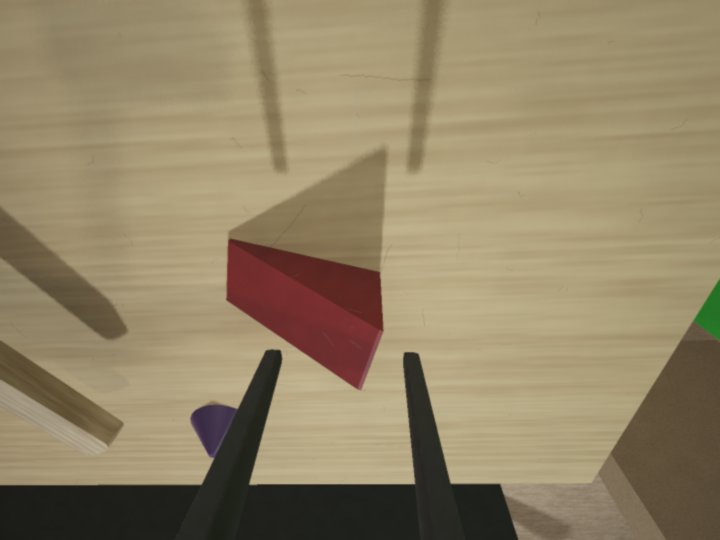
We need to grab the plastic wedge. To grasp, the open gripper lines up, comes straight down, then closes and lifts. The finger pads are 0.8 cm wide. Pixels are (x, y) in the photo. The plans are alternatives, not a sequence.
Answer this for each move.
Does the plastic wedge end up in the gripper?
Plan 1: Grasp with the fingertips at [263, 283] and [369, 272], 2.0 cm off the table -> No
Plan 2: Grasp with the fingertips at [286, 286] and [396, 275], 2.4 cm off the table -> No
